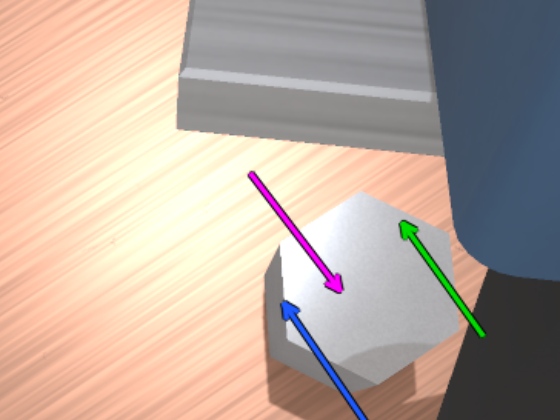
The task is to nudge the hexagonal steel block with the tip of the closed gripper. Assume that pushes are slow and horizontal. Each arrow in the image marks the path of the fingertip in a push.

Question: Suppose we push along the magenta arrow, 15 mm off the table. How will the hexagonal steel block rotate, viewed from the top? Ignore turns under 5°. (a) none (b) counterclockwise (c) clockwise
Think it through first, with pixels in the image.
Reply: The push goes from (251, 174) to (339, 289).
In the image, it goes mostly down.
The center of mass is at (352, 300).
The push's line passes through the center of mass.
Pushing down, through the center of mass, slides it with almost no turn.
Answer: a
